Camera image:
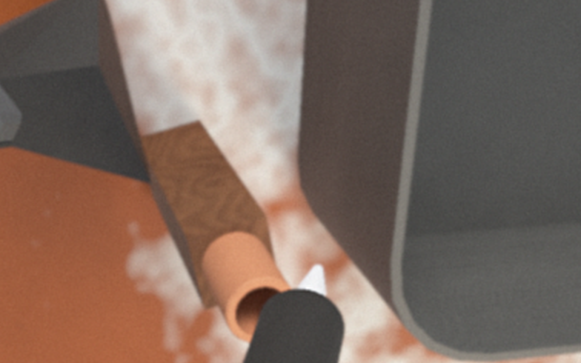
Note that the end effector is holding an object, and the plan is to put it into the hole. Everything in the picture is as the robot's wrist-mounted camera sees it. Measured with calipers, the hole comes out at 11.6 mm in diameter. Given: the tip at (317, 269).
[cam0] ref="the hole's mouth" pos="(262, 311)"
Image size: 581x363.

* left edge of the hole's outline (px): (234, 314)
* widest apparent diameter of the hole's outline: 56 px
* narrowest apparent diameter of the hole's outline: 48 px
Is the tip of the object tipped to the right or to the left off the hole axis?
right
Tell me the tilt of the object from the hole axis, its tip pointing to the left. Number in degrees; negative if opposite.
-24.4
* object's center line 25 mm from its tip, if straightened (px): (370, 341)
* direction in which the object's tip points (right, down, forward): [0.21, -0.52, 0.83]
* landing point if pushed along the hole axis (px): (263, 194)
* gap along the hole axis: 35 mm
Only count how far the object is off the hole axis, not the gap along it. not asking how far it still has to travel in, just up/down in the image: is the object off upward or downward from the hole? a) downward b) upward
b
